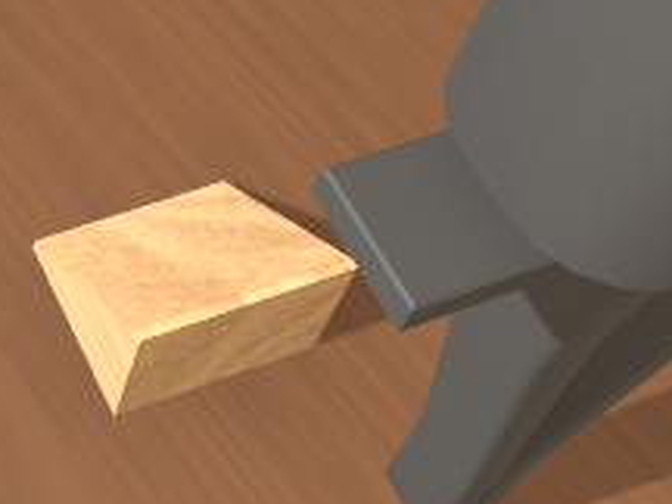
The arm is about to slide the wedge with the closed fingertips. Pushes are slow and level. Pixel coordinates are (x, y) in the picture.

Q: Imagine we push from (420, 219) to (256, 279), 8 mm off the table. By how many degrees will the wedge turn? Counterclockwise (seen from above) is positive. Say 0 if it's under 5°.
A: 0
